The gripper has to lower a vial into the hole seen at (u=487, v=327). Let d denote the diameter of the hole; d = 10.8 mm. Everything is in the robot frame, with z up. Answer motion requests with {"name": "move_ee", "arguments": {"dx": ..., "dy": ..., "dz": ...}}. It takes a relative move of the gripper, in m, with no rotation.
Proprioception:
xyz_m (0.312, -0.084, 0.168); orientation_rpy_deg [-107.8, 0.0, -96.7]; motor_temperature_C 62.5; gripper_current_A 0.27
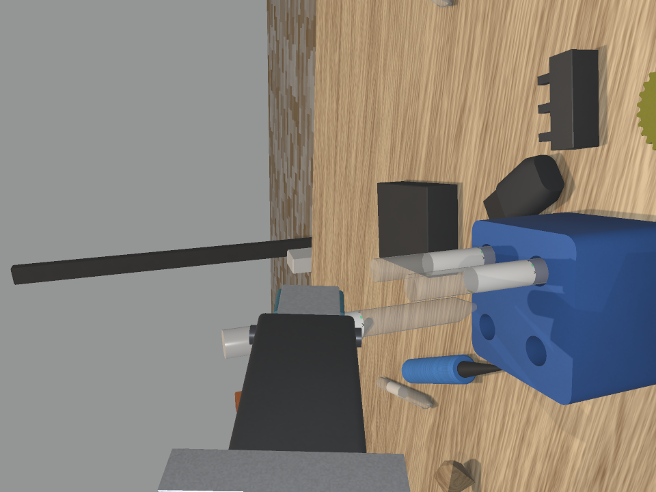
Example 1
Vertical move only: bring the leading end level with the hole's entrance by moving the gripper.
{"name": "move_ee", "arguments": {"dx": 0.000, "dy": 0.000, "dz": -0.019}}
